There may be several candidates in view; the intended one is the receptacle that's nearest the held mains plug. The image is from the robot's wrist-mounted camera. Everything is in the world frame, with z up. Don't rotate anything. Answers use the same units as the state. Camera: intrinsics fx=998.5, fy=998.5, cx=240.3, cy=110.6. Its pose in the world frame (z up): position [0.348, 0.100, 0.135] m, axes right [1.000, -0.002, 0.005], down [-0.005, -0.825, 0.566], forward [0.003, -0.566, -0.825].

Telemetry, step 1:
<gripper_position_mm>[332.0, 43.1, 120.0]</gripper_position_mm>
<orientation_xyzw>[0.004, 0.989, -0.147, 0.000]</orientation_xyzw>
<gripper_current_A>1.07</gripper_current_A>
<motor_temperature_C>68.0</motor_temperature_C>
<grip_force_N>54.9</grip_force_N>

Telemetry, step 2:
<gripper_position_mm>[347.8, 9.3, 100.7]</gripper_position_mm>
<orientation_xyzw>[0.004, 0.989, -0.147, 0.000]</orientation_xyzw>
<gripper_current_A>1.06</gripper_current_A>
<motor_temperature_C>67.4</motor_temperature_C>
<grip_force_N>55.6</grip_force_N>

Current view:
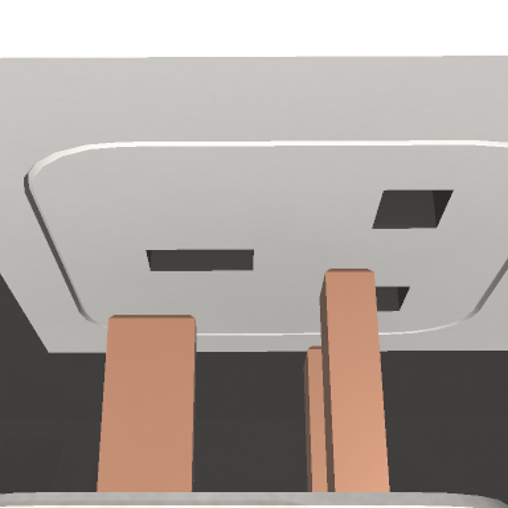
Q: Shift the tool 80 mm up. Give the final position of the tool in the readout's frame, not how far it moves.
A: [347.8, 9.3, 180.7]

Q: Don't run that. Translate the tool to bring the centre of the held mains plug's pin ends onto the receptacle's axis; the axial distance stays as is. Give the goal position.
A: [352.5, 16.4, 104.3]

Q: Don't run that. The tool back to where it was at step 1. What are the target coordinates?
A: [332.0, 43.1, 120.0]
